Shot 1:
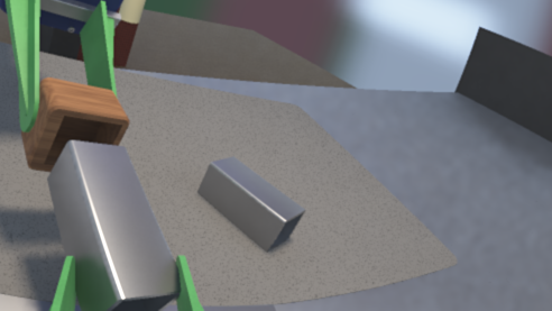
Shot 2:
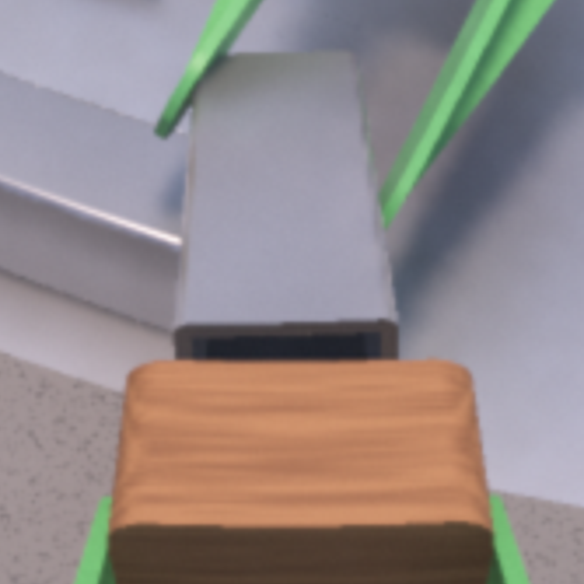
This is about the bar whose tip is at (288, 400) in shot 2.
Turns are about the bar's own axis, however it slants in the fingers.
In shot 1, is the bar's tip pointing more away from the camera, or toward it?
away
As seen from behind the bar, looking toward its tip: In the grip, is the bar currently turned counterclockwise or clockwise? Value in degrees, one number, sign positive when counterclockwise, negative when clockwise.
-28
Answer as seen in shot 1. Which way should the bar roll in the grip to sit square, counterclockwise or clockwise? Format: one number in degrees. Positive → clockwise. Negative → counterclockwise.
-28
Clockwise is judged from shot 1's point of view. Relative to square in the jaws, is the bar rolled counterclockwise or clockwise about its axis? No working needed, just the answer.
clockwise
